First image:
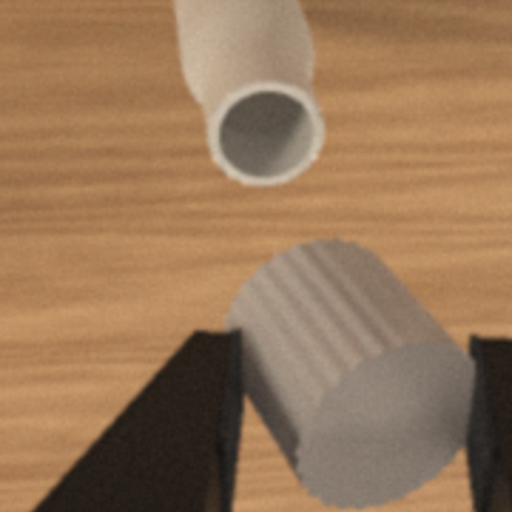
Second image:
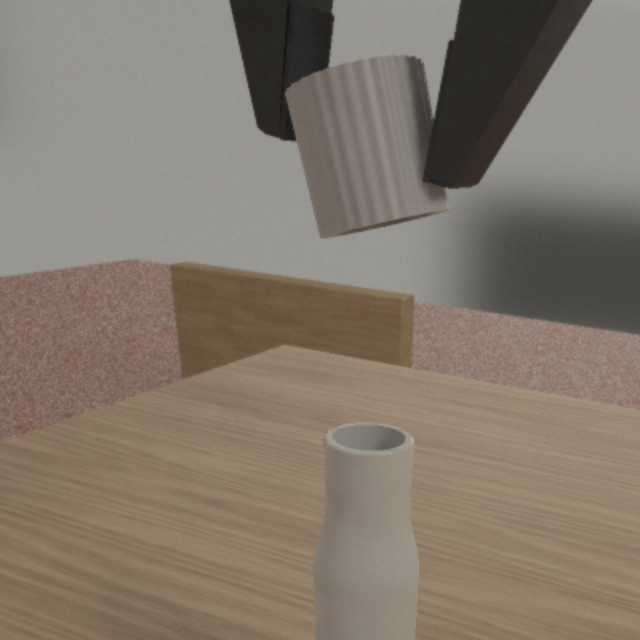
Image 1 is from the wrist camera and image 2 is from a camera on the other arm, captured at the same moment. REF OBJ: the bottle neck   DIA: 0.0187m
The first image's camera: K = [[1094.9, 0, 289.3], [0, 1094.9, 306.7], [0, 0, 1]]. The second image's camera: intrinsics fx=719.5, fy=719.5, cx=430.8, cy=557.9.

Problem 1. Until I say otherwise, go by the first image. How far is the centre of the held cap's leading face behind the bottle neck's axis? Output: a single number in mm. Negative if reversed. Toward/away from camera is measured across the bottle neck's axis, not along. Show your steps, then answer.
The first image: leading end at (308, 319), bottle neck at (266, 135)
The second image: leading end at (384, 224), bottle neck at (369, 437)
Let g be the gap along the axis, d the offset away from the first image's camera, and s the offset to the right in the first image
s ≈ -0.2 mm
In the first image it looks 25.0 mm out along the axis: 0.46 g + 0.89 d = 25.0
In the second image it looks 39.9 mm out along the axis: 0.94 g + 0.34 d + 0.09 s = 39.9
Solving: g = 39.7 mm, d = 7.6 mm
Answer: 7.6
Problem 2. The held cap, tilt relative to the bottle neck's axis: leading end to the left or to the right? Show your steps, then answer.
Leading end at (308, 319)
20 mm back along its center line: (377, 409)
If it were straight, that would be at (332, 417)
The difference has a component of 46.1 px to the right
At about 8.35 px/mm, that's 46.1 / 8.35 = 5.5 mm
Its back end leans asin(5.5 / 20) = 16° that way, so its leading end points to the left
Answer: left
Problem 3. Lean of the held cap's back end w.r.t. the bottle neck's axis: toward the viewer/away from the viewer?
away
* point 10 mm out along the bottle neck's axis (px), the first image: (273, 165)
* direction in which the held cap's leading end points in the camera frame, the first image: [-0.40, -0.54, 0.74]
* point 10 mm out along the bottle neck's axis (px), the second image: (370, 390)
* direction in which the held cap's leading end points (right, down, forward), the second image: [0.20, 0.90, 0.39]
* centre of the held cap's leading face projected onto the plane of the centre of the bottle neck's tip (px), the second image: (379, 425)
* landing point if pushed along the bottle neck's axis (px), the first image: (275, 175)
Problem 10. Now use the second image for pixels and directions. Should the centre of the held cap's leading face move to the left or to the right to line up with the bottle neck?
left
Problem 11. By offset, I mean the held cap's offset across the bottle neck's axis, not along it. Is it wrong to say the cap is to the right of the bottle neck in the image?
No
